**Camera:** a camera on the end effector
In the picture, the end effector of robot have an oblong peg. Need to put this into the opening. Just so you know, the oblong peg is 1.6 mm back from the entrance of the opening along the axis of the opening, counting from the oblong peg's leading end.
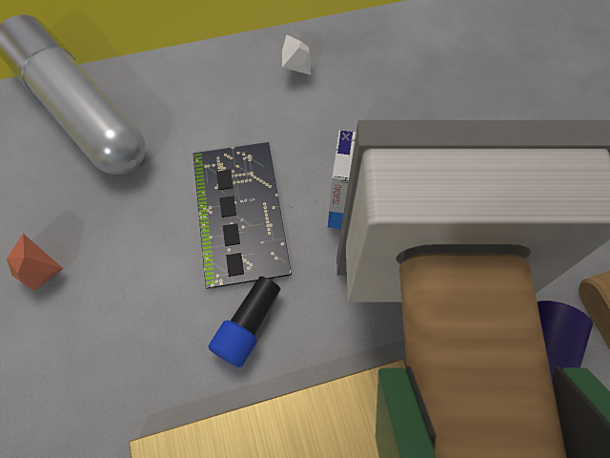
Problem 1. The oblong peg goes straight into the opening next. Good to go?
Yes. It's lined up and straight, so slide it straight in.

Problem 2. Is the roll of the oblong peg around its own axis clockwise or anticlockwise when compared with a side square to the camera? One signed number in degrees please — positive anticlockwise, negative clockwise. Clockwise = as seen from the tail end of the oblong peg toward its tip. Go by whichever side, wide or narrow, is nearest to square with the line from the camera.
-18
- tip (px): (462, 262)
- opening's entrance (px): (462, 256)
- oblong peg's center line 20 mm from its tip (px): (472, 335)
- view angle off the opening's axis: 69 degrees
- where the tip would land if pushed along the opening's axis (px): (462, 257)
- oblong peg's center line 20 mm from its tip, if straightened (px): (473, 335)
